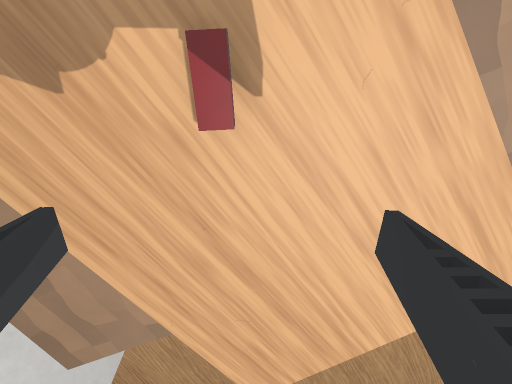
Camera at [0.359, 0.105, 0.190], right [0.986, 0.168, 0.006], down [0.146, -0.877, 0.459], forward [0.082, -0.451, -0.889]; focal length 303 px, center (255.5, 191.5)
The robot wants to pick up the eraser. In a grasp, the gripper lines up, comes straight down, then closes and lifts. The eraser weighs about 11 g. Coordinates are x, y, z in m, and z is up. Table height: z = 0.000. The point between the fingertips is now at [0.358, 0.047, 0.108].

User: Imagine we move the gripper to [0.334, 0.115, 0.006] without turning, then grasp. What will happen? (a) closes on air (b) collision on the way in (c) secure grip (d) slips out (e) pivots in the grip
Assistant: a

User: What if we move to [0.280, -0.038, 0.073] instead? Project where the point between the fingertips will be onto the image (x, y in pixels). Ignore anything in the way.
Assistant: [63, 302]

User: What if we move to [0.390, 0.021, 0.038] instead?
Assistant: [282, 205]
